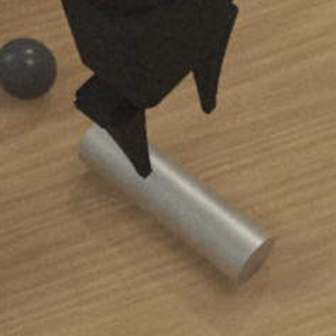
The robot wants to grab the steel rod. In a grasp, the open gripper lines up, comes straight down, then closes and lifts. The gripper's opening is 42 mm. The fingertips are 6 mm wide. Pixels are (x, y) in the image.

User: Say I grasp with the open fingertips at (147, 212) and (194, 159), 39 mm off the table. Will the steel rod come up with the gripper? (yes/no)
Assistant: no
